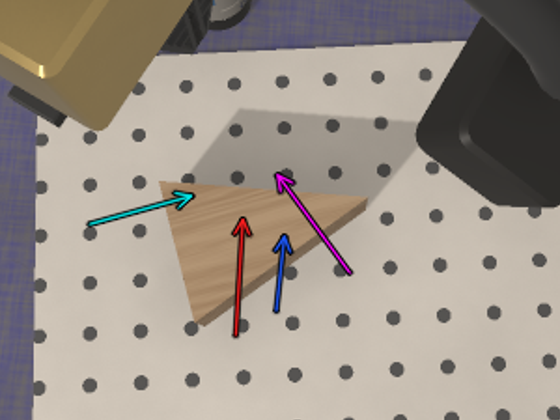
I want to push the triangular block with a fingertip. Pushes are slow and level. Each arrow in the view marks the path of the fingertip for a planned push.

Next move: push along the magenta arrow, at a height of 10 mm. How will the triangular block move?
It slides, and turns counterclockwise by about 50° (seen from above).
